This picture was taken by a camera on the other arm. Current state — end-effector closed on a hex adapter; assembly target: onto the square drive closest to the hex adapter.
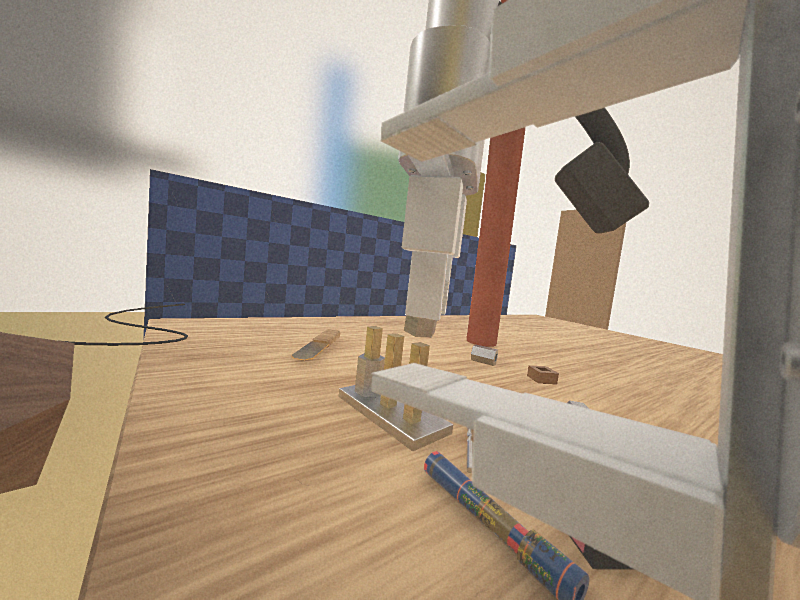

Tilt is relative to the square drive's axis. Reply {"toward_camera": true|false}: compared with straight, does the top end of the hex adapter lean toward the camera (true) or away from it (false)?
{"toward_camera": true}
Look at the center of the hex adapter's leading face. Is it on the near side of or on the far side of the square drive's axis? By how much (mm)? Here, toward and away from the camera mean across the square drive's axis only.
Can't tell exactly from this view: probably between 7 mm to the near side and 5 mm to the far side. A closer look or another angle would help.
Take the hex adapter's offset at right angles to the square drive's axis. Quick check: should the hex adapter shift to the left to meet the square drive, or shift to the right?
It should shift to the right.
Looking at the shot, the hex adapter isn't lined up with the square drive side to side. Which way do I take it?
Right
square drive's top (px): (420, 344)
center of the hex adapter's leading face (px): (419, 331)
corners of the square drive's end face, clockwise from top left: (411, 343), (420, 341), (430, 345), (420, 346)
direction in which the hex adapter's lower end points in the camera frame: [-0.15, 0.96, 0.23]
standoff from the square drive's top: 9 mm
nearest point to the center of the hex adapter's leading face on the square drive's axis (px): (422, 332)
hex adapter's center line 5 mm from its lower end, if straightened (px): (420, 324)
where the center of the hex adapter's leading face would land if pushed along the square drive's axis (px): (417, 344)
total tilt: 9 deg
